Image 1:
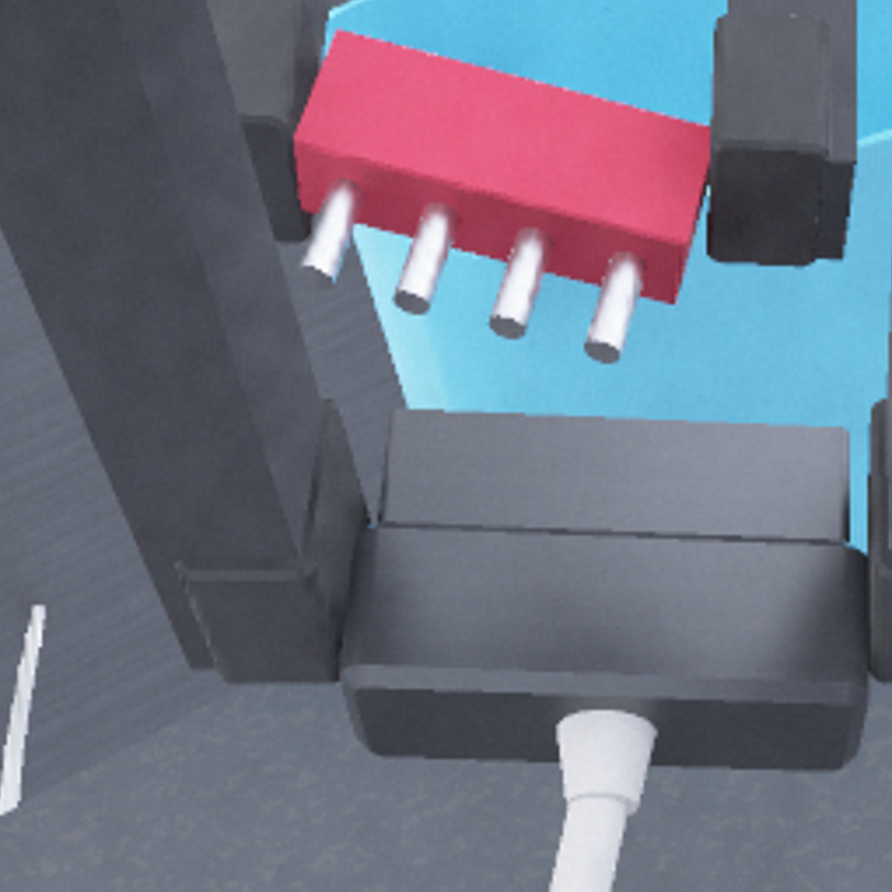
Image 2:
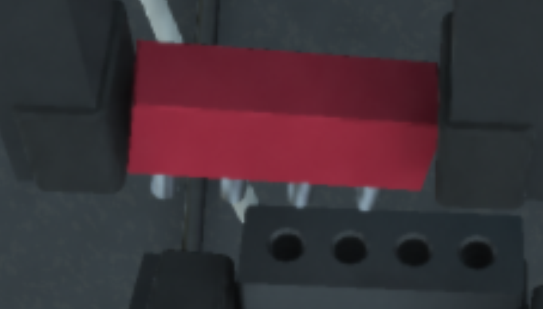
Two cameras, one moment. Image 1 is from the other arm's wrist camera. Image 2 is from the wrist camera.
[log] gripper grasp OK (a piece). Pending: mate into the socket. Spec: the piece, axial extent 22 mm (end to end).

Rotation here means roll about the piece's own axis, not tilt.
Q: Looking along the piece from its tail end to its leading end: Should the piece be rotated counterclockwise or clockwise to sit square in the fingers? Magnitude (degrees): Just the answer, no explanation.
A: 6 degrees clockwise
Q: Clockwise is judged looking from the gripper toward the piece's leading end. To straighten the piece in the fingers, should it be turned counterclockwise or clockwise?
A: Clockwise
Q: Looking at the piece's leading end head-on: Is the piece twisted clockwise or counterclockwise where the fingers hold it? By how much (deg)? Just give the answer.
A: 6 degrees clockwise
